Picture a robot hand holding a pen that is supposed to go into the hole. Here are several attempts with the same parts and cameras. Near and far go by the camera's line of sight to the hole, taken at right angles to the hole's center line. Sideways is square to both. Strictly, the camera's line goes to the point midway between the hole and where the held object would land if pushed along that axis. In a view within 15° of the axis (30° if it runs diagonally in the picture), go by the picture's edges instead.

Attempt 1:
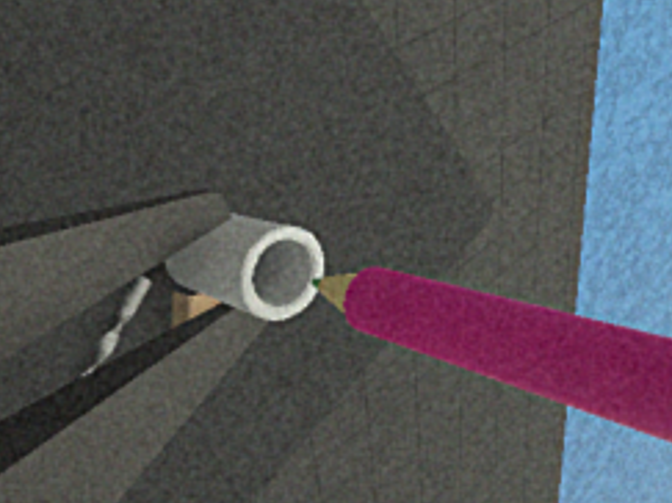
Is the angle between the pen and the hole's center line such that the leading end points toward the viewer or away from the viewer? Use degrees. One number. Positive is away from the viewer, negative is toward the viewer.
0

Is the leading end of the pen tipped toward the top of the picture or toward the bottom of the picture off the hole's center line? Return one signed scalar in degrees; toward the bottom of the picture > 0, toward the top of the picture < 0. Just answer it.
0
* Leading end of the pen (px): (313, 281)
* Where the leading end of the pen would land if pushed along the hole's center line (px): (284, 272)
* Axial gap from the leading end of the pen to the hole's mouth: 9.8 mm

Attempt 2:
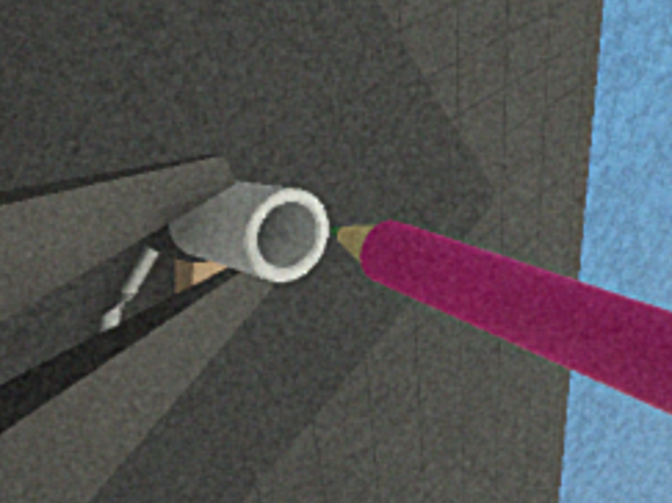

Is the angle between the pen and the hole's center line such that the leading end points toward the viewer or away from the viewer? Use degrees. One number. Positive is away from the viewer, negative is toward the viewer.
1

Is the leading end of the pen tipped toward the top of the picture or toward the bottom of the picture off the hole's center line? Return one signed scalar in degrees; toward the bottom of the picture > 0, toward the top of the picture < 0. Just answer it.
-5
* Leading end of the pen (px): (332, 229)
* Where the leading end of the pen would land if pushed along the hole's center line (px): (306, 224)
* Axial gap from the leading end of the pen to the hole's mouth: 8.6 mm

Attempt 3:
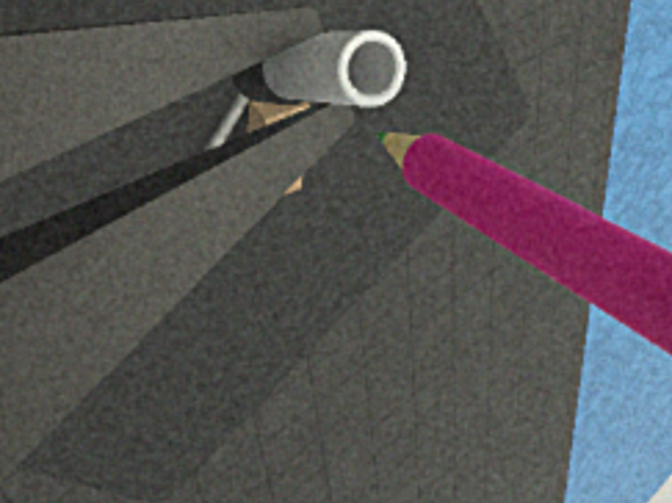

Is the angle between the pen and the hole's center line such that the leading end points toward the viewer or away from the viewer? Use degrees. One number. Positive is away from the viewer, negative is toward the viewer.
4

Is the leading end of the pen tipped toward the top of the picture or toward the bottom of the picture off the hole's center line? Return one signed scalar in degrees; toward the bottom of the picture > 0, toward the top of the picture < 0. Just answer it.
-10
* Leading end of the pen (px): (379, 134)
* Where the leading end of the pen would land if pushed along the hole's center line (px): (330, 127)
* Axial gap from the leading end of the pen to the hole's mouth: 17.7 mm

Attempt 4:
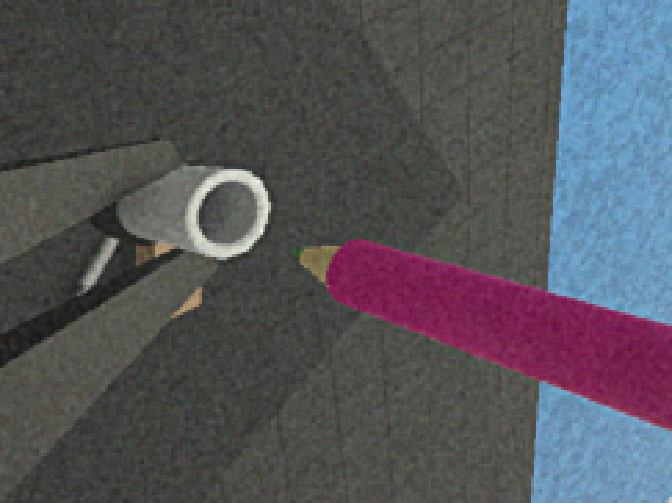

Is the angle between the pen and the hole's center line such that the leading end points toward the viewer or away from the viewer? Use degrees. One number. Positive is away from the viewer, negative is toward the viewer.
-2

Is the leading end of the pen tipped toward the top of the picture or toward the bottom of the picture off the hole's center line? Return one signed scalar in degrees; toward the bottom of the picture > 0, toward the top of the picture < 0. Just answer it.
-3
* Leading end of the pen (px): (293, 251)
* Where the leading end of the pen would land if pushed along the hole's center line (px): (239, 239)
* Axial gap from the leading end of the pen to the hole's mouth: 19.2 mm

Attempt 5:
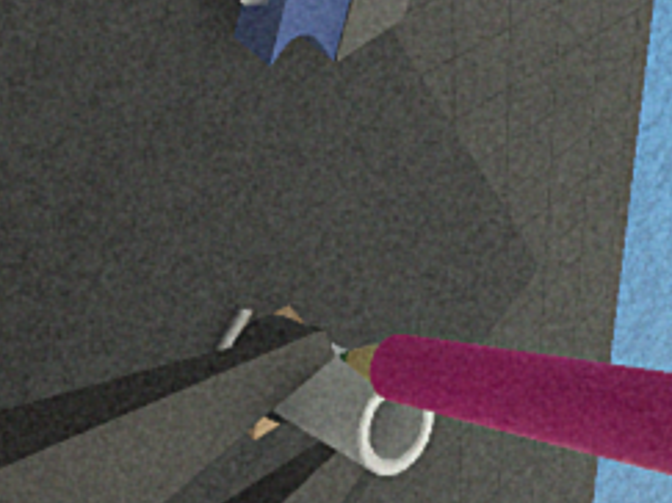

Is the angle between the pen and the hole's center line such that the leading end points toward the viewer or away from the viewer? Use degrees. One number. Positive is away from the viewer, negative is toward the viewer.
6

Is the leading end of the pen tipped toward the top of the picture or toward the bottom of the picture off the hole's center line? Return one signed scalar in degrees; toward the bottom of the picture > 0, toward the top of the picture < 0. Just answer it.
5
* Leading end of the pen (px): (341, 355)
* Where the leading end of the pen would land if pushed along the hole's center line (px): (335, 353)
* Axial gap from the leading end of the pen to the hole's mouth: 2.1 mm

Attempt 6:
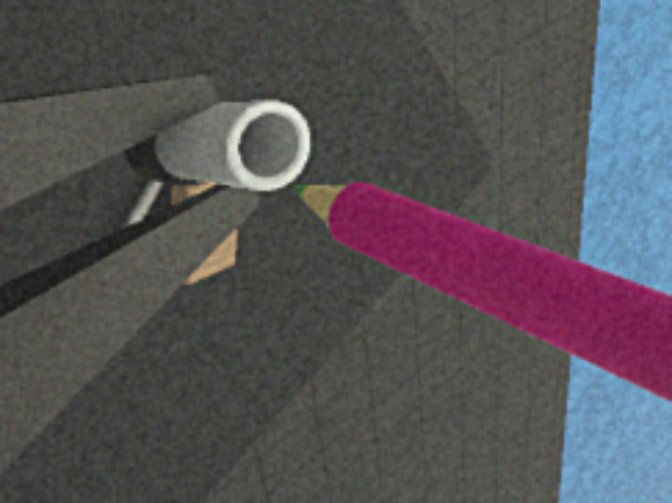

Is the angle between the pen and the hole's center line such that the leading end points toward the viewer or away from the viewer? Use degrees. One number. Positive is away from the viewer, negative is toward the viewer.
-4

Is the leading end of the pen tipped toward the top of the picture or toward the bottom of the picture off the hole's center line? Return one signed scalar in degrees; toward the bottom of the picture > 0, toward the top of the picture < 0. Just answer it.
-8
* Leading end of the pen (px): (296, 188)
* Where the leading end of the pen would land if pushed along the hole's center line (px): (267, 184)
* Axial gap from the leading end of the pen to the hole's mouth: 10.3 mm

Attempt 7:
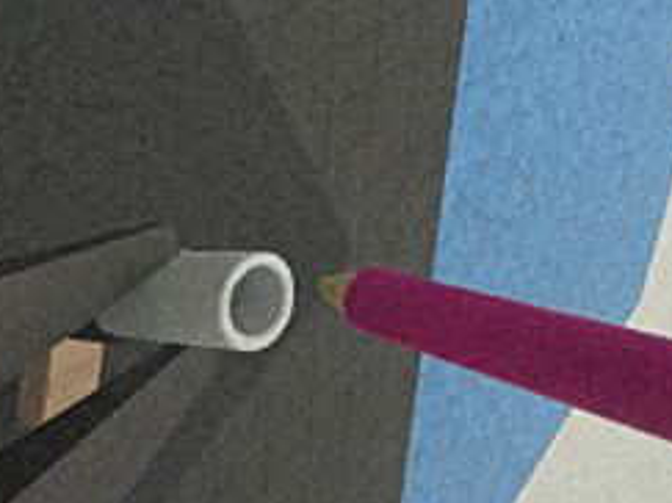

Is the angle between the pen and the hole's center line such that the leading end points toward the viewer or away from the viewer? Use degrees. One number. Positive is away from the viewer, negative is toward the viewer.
13

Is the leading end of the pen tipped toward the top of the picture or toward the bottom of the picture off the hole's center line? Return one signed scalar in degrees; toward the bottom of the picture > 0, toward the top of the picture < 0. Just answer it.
-7
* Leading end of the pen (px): (313, 281)
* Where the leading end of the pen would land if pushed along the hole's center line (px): (270, 279)
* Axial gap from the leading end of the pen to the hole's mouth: 10.0 mm

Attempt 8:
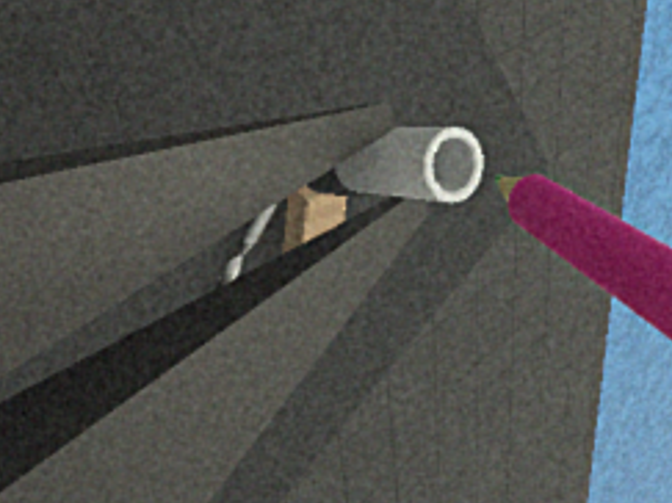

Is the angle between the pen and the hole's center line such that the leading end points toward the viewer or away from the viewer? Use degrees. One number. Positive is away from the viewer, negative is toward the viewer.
19

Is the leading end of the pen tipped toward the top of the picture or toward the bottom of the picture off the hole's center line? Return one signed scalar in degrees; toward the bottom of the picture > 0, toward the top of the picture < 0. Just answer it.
-10
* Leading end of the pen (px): (497, 178)
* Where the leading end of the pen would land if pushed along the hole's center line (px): (440, 173)
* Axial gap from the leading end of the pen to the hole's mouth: 17.3 mm
